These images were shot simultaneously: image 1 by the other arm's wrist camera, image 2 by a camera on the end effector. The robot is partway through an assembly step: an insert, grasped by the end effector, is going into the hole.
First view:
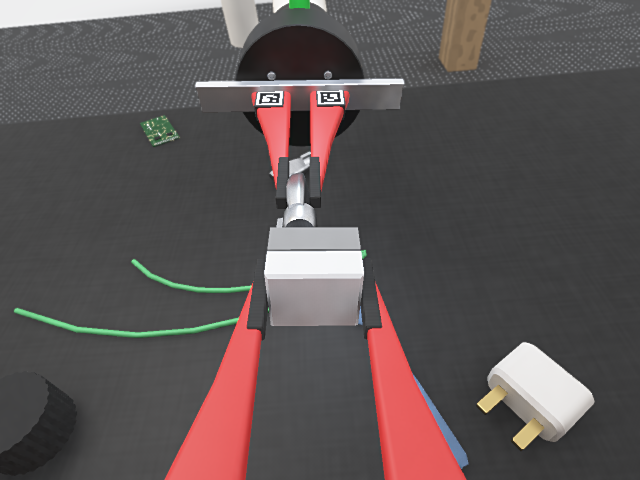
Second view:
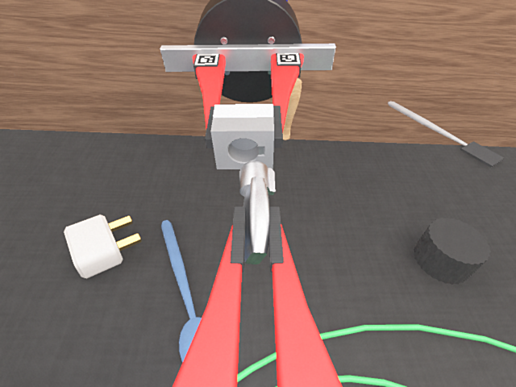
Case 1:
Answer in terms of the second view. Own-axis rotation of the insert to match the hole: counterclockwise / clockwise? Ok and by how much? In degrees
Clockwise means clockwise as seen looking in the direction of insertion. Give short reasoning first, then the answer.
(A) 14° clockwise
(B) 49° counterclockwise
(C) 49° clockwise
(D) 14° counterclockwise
Across its tip, its midline runs from (240, 166) to (268, 169)
Matched to the hole, that would run from (240, 168) to (269, 167)
So it's rolled about 14° clockwise
Answer: D
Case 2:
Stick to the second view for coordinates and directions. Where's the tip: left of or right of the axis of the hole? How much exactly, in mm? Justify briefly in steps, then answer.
Tip at (254, 168), hole at (243, 151)
Gap along the axis ≈ 12.8 mm
Pushed straight in, it lands at (254, 151)
Its miss has a component of 11.1 px right
Scale that way ≈ 1.88 px/mm
Offset = 11.1 / 1.88 = 5.9 mm
Answer: 5.9 mm right
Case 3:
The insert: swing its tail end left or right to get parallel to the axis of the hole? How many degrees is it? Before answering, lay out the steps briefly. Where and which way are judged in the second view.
Tip at (254, 168)
30 mm back along its center line: (255, 222)
If it were straight, that would be at (253, 216)
The difference has a component of 1.7 px right
At about 2.22 px/mm, that's 1.7 / 2.22 = 0.8 mm
Its tail end leans asin(0.8 / 30) = 2° that way, so its tip points left
Answer: 2° left
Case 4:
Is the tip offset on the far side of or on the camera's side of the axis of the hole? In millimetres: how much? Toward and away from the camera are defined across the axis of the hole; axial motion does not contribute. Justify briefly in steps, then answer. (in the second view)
The second view: tip at (254, 168), hole at (243, 151)
The first view: tip at (299, 232), hole at (314, 254)
Let g be the gap along the axis, d the offset away from the second view's camera, and s the offset to the right in the second view
s ≈ 5.9 mm
In the second view it looks 8.1 mm out along the axis: 0.67 g + 0.74 d - 0.02 s = 8.1
In the first view it looks 8.9 mm out along the axis: 0.69 g - 0.72 d - 0.04 s = 8.9
Solving: g = 12.8 mm, d = -0.5 mm
Answer: 0.5 mm to the camera's side
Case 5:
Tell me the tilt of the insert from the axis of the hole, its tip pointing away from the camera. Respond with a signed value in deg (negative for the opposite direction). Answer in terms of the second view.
-11
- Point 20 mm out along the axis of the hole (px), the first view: (314, 221)
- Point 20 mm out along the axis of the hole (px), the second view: (242, 178)
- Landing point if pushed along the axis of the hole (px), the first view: (298, 254)
